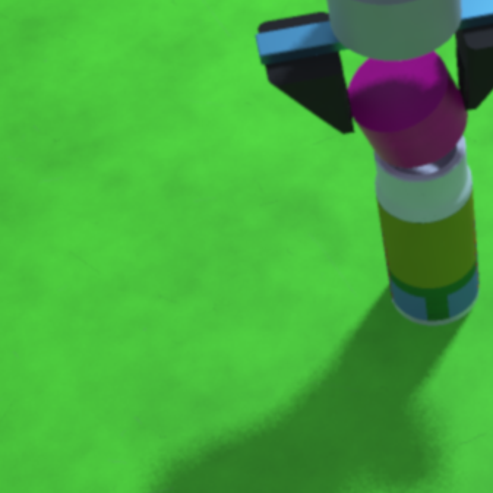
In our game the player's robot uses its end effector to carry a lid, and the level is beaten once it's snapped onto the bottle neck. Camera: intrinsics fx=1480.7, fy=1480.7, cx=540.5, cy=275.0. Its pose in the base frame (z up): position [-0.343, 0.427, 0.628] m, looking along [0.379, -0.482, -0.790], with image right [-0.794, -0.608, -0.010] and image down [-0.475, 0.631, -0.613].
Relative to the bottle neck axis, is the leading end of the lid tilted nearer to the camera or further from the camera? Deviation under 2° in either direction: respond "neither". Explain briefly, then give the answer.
Leading end at (418, 124)
20 mm back along its center line: (404, 99)
If it were straight, that would be at (415, 93)
The difference has a component of 3.9 px nearer to the camera
At about 1.59 px/mm, that's 3.9 / 1.59 = 2.5 mm
Its top leans asin(2.5 / 20) = 7° that way, so its leading end points further from the camera
So: further

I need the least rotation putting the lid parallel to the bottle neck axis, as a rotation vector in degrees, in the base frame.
[16, -6, 0]

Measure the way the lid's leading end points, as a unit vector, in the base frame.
[-0.10, -0.27, -0.96]

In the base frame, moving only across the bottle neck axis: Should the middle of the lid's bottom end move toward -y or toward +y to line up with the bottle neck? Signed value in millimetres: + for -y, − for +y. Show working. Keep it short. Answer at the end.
Move to the right ≈ -0.7 mm, along [-0.71, -0.71, 0.00]
Move further from the camera ≈ -1.4 mm, along [0.71, -0.71, 0.00]
y: -0.7 × -0.71 + -1.4 × -0.71 = 1.5 mm
So: -1.5

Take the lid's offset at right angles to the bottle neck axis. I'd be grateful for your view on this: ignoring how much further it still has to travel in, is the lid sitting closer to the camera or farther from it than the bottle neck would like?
farther

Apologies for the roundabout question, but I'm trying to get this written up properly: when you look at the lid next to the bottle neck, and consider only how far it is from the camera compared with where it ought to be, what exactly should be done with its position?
Move it closer to the camera

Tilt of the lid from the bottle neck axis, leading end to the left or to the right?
right

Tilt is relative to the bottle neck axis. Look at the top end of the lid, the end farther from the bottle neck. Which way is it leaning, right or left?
Left

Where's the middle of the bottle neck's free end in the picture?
(419, 146)

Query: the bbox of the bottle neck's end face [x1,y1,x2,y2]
[375, 114, 463, 179]

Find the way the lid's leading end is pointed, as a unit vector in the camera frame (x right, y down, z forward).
[0.25, 0.46, 0.85]

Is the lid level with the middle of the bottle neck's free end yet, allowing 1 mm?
no

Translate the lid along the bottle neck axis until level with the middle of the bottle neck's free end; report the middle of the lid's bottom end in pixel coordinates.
(420, 144)

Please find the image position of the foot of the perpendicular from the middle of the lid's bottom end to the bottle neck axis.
(417, 126)
